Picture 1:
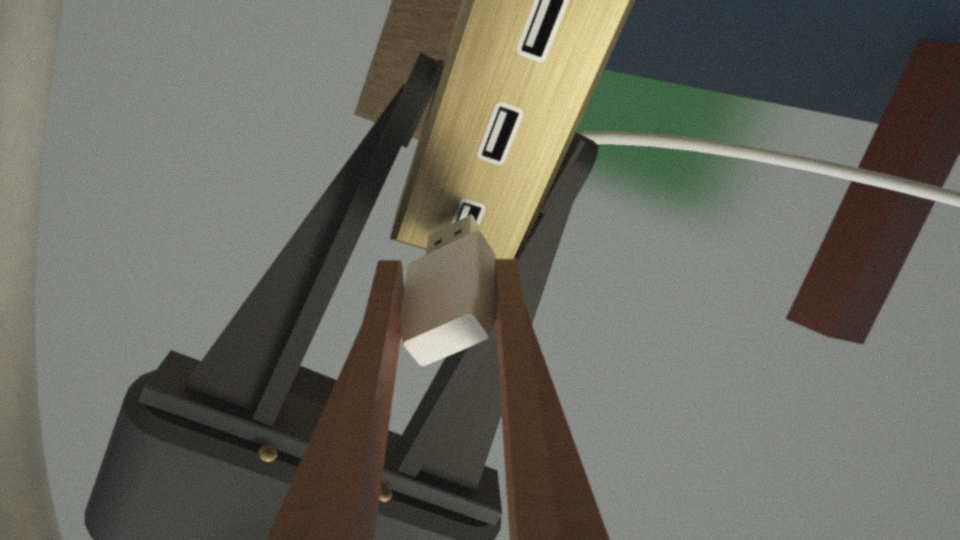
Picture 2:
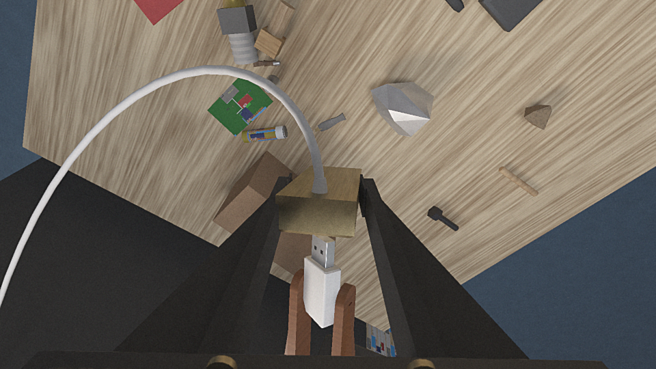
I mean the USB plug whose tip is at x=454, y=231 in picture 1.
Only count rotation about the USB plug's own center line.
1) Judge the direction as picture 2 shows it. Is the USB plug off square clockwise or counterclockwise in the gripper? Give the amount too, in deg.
Clockwise, 29.4 deg
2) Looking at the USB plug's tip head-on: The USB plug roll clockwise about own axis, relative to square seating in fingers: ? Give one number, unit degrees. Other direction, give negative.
29.4
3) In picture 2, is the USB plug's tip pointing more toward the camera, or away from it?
Toward
